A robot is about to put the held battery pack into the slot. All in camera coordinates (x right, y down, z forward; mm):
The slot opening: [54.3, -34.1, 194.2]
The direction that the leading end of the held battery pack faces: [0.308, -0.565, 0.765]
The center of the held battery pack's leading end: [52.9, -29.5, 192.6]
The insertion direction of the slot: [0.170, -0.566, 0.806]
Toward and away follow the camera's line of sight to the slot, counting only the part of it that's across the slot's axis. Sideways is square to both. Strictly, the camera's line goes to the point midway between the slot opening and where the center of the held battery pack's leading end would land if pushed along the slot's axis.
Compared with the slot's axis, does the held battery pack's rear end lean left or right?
Left

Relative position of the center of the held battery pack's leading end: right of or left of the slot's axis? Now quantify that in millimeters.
Left, 1.4 mm

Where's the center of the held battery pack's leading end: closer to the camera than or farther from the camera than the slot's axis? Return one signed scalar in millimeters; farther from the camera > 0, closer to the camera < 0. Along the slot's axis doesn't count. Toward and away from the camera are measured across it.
2.6
